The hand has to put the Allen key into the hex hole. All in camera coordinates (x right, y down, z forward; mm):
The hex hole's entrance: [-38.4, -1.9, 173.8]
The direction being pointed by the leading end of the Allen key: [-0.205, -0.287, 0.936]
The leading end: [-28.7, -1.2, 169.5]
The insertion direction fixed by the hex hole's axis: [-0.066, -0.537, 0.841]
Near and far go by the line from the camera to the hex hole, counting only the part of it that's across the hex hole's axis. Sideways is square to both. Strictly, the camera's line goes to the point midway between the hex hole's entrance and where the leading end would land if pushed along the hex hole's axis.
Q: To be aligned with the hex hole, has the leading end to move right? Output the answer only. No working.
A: no
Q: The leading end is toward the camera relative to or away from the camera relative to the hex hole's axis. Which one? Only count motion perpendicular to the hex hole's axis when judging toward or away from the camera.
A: toward
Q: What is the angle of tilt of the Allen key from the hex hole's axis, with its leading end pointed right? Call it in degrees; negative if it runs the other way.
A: -4
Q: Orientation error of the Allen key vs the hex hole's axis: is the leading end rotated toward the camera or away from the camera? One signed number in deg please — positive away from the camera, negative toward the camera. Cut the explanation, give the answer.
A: +17
